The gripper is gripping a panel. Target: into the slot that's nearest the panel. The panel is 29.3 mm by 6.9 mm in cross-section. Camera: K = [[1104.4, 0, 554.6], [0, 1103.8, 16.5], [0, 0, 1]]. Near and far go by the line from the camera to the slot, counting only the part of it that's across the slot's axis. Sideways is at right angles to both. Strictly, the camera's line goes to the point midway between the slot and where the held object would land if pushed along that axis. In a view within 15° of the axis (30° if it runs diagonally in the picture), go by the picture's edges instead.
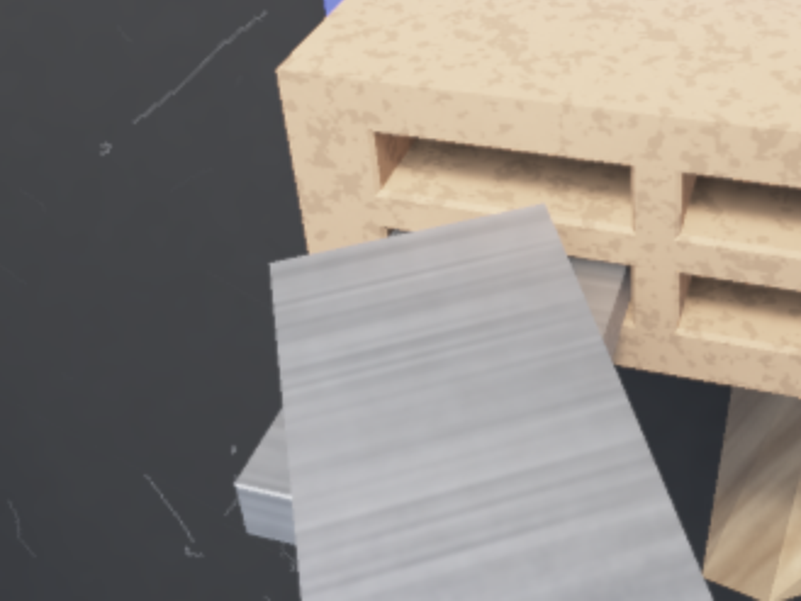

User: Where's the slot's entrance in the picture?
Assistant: (499, 181)

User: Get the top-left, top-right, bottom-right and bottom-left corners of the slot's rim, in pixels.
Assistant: (371, 134), (630, 169), (630, 230), (379, 193)

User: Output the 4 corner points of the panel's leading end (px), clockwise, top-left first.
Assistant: (269, 261), (544, 201), (546, 248), (280, 309)

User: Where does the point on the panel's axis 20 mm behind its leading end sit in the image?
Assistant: (451, 401)

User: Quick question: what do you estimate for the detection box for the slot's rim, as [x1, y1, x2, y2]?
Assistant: [371, 134, 630, 230]

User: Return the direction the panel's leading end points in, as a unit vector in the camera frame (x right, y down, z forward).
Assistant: [-0.28, -0.50, 0.82]

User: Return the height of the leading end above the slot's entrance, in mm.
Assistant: 12.5 mm

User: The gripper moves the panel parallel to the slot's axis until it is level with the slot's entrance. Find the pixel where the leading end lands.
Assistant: (454, 186)

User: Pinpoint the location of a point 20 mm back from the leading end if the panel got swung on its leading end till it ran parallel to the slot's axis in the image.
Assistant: (332, 394)

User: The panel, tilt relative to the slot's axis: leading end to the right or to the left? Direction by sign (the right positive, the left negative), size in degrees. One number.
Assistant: -30

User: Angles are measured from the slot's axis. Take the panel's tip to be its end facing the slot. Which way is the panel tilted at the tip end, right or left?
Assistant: Left

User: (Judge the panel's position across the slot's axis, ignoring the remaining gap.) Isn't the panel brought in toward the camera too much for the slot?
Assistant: No
